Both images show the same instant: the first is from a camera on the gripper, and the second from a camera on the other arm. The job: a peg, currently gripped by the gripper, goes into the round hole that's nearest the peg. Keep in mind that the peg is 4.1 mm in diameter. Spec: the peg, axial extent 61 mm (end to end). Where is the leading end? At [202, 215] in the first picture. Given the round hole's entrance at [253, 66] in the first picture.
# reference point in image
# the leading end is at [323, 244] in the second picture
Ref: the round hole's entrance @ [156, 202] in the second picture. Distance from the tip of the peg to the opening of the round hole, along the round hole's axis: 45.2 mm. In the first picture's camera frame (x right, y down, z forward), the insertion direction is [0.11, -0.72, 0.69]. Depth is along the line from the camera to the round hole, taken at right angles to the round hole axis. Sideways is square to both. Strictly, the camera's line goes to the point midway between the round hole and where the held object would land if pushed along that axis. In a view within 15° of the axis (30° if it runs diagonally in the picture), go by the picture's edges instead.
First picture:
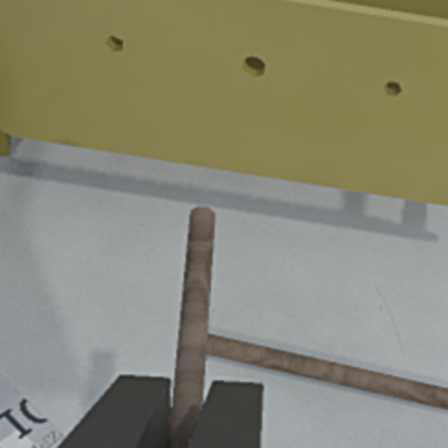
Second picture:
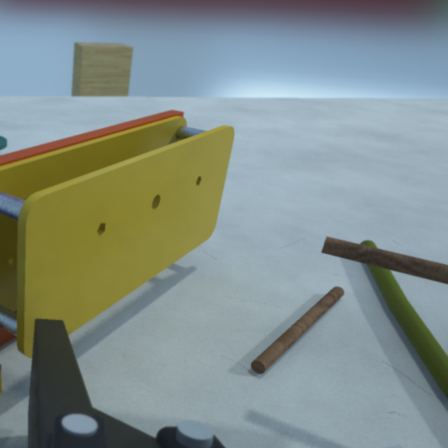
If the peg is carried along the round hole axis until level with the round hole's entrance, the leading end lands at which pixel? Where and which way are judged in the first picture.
[255, 57]
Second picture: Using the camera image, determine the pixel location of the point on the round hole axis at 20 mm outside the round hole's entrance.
[221, 222]
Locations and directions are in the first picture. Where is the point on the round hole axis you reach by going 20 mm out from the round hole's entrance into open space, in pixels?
[233, 129]
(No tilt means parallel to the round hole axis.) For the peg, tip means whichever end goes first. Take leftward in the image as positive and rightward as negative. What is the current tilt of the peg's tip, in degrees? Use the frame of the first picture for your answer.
9°
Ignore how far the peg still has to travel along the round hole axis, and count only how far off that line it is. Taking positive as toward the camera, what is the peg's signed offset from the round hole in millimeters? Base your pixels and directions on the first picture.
+2.0 mm
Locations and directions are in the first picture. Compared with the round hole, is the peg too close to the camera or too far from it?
Too close
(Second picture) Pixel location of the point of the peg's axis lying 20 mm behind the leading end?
[423, 268]
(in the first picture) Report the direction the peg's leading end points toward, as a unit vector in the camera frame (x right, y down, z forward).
[-0.06, -0.74, 0.67]
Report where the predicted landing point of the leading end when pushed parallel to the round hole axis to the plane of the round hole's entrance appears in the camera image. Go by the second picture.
[157, 195]
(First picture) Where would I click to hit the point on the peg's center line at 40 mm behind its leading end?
[185, 433]
